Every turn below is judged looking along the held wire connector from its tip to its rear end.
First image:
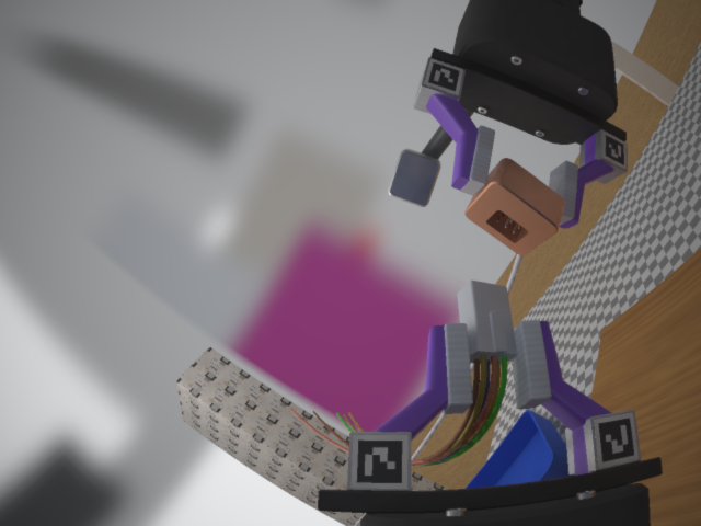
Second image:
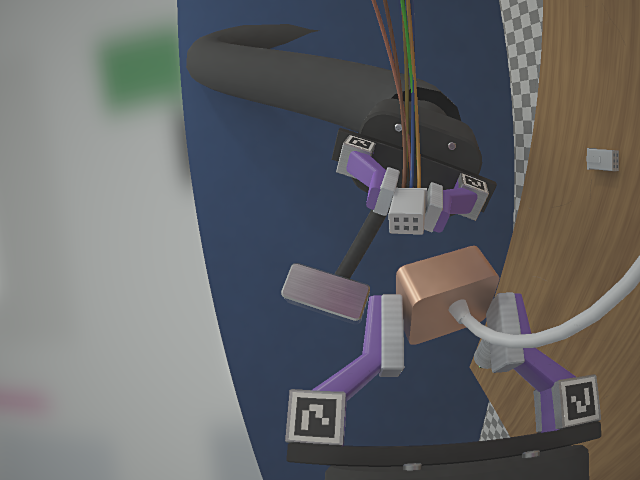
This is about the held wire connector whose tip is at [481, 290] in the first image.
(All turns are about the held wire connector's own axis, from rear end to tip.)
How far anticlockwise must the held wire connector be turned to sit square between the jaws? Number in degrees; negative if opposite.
-20.4
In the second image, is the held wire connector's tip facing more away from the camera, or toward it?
toward
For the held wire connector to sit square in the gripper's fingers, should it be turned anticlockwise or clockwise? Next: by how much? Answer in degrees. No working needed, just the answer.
20.4° clockwise
